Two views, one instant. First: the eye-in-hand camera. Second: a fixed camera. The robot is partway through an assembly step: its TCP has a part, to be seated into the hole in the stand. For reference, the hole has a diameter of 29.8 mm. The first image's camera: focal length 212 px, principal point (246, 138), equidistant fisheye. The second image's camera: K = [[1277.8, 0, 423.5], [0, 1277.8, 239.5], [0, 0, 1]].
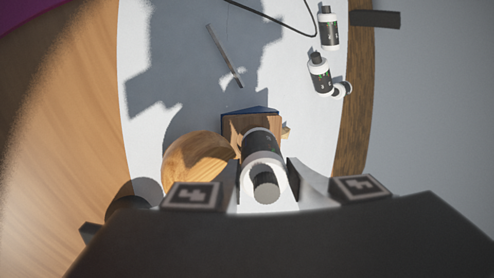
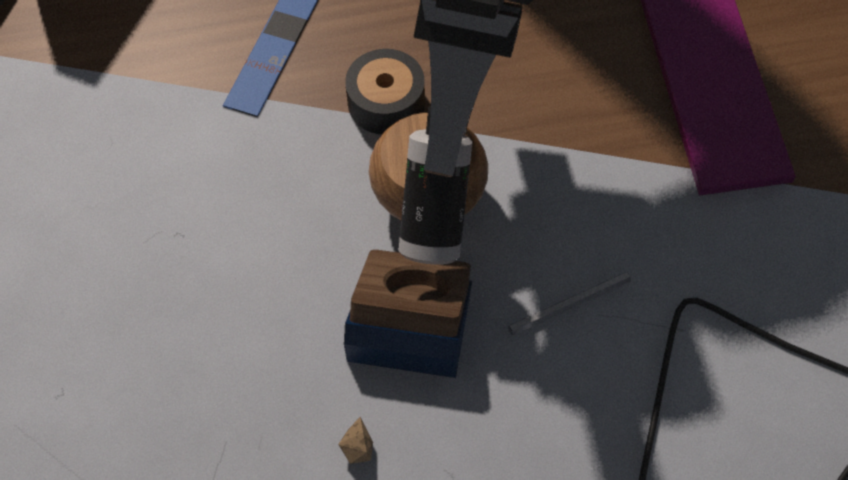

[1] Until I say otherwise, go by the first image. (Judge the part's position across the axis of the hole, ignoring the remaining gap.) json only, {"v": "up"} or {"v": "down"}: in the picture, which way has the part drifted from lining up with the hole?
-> {"v": "up"}

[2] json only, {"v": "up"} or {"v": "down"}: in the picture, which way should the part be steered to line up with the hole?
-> {"v": "down"}

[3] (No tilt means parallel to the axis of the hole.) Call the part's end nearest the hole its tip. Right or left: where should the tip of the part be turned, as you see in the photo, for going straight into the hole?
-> left

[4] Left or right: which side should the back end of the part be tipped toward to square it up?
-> Right

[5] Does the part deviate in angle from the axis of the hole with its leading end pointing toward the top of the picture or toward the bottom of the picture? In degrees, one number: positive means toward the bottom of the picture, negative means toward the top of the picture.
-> -1
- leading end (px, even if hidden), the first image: (258, 143)
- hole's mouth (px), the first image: (253, 141)
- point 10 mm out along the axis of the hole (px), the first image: (256, 145)
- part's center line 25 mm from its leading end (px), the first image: (261, 156)
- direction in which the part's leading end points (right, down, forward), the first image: [-0.01, -0.36, 0.93]
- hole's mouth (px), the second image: (417, 282)
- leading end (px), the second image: (428, 256)
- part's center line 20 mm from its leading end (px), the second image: (433, 215)
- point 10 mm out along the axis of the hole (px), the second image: (419, 264)
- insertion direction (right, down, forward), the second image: [-0.08, 0.88, 0.48]
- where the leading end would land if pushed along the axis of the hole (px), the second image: (426, 283)
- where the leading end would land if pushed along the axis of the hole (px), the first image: (253, 137)

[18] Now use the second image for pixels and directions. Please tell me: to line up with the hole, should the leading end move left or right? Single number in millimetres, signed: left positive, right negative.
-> 4.1

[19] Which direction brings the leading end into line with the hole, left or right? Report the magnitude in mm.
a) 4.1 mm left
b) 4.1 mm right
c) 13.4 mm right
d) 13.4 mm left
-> a
